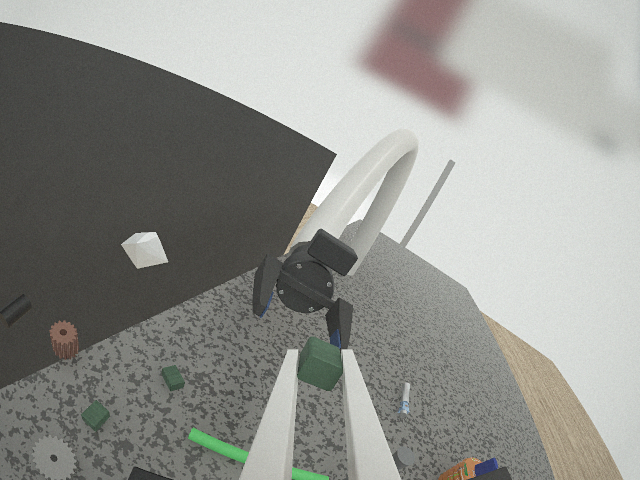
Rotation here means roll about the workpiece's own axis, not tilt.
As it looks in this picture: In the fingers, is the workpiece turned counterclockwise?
no
